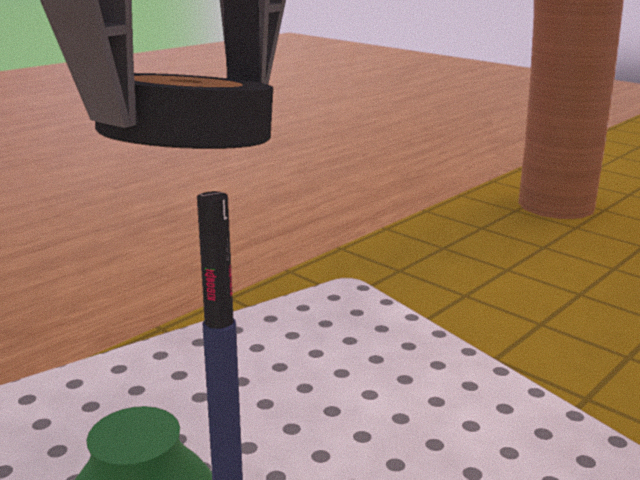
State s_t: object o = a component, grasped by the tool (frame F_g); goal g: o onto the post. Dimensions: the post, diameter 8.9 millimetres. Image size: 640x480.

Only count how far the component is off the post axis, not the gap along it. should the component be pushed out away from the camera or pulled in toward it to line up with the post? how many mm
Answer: pulled in toward the camera, 7.6 mm
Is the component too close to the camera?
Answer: No.
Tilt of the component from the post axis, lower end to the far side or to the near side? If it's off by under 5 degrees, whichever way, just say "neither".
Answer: Near side
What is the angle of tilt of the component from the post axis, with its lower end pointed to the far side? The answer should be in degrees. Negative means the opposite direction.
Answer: -6.8
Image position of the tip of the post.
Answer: [212, 196]
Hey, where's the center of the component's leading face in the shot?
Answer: [185, 134]
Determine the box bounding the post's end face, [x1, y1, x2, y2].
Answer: [196, 191, 228, 201]
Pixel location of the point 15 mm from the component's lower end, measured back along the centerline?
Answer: [186, 81]
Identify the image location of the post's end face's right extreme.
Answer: [228, 195]
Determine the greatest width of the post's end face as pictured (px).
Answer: 31 px
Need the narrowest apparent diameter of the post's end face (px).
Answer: 11 px
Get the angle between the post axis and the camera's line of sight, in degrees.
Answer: 70.1 degrees
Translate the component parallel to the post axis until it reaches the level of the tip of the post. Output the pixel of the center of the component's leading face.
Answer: [188, 188]
